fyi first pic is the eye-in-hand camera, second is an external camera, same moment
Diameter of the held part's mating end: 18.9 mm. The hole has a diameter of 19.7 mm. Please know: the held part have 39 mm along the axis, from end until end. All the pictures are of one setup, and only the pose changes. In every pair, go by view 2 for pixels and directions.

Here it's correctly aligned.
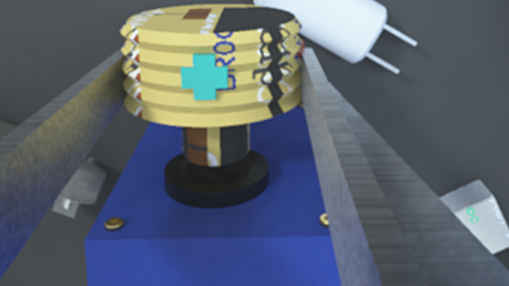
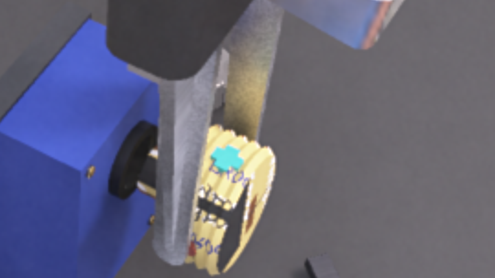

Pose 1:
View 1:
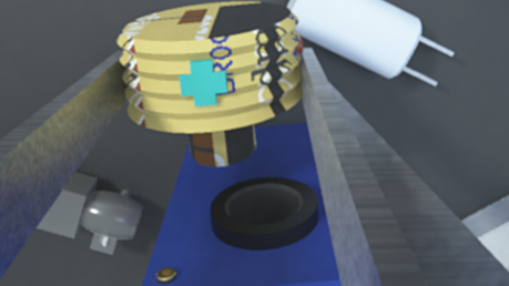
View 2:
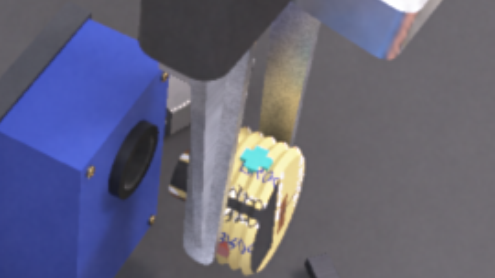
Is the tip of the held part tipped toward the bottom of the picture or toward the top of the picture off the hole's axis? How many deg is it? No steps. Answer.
down, 2°
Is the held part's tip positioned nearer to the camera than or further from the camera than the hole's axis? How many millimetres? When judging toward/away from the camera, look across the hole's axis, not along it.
further, 13.1 mm
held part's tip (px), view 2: [180, 171]
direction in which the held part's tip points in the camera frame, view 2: [-0.86, -0.32, 0.39]

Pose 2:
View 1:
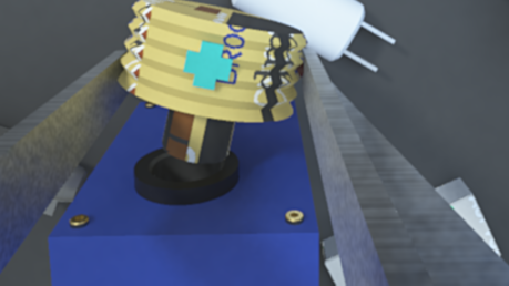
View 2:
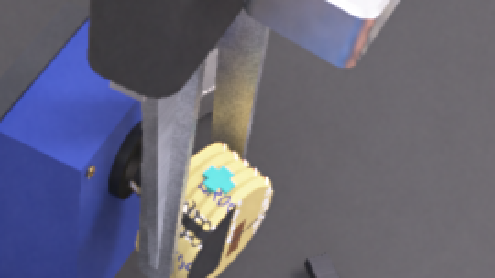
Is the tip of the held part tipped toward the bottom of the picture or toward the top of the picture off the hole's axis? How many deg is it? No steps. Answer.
up, 13°
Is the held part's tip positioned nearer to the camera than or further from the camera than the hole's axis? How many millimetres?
nearer, 3.1 mm
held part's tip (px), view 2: [147, 169]
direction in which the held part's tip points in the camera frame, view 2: [-0.71, -0.54, 0.45]

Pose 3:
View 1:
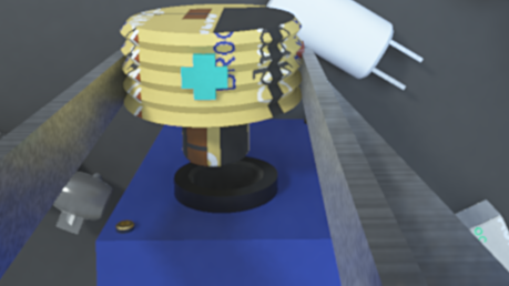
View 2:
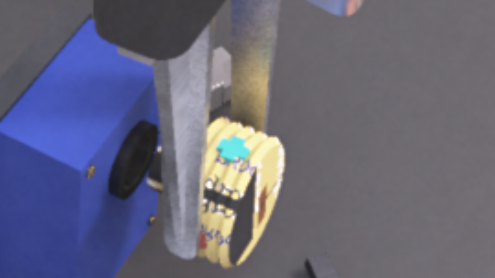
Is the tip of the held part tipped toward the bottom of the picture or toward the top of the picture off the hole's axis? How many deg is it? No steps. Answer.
down, 3°
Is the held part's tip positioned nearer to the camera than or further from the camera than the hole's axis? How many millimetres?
further, 1.2 mm
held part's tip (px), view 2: [159, 164]
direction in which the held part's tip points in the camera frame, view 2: [-0.86, -0.30, 0.41]

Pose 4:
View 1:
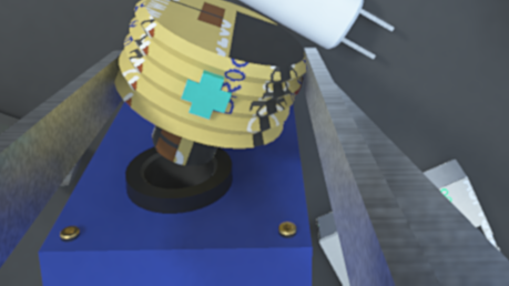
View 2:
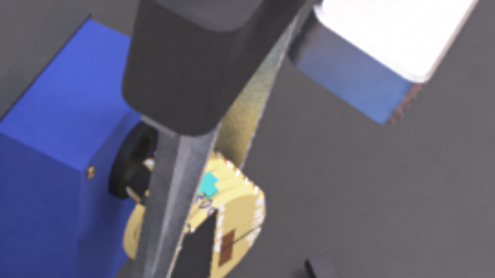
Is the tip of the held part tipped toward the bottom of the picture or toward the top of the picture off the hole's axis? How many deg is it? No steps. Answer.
up, 16°
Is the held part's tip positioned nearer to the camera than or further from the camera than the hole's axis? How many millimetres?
further, 4.1 mm
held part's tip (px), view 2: [145, 176]
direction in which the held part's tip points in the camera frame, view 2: [-0.62, -0.52, 0.59]

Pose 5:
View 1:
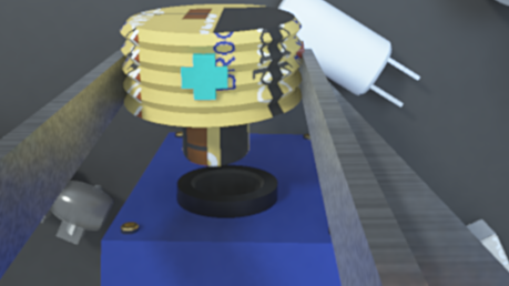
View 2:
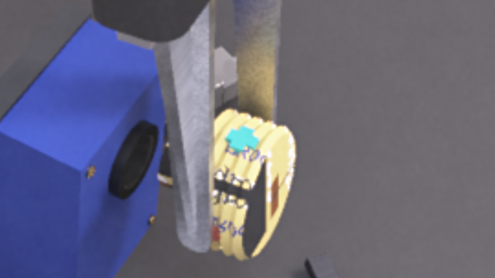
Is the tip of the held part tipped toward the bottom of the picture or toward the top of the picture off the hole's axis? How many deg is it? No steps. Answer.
down, 5°
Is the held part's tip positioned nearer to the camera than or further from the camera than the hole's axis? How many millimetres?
nearer, 2.2 mm
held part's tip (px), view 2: [169, 159]
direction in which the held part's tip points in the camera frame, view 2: [-0.87, -0.25, 0.42]
